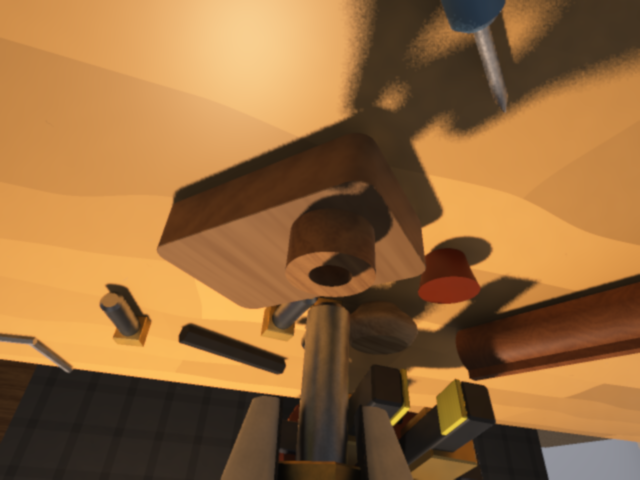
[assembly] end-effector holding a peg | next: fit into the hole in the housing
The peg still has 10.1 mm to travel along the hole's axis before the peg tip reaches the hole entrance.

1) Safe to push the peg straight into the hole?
Yes. It's lined up and straight, so slide it straight in.

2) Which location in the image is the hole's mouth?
(330, 276)

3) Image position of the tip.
(328, 307)

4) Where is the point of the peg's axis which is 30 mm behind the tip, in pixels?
(323, 425)

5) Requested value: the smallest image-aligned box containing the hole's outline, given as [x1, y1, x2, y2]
[308, 265, 352, 286]

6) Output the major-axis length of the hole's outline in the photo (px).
44 px

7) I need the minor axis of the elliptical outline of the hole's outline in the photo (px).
21 px

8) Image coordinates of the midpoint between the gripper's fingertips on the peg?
(319, 406)

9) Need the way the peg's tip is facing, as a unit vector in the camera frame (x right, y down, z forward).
[0.06, -0.82, 0.56]

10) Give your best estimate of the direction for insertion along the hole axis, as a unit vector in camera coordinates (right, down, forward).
[0.06, -0.82, 0.57]

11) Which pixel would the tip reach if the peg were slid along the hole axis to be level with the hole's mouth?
(330, 276)
